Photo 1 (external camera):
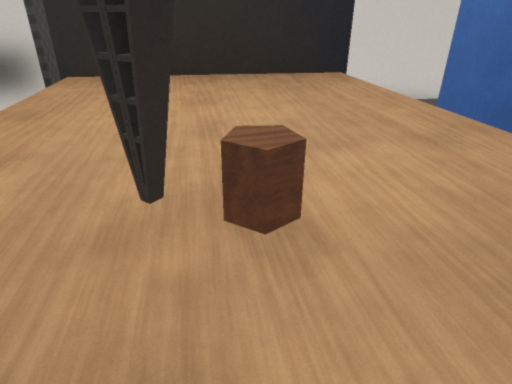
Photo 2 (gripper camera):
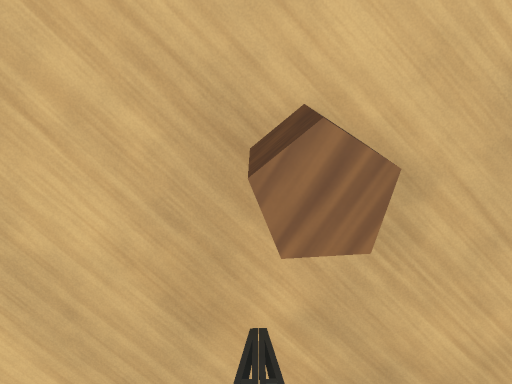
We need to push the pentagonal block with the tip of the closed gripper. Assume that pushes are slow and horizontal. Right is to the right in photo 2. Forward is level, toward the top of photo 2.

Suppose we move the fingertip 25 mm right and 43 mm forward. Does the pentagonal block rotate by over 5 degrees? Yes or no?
Yes

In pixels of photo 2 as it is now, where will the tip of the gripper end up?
(337, 220)

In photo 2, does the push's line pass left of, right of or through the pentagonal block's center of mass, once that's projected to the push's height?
Right of it

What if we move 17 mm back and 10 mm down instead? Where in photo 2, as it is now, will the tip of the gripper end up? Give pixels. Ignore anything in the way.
(258, 359)
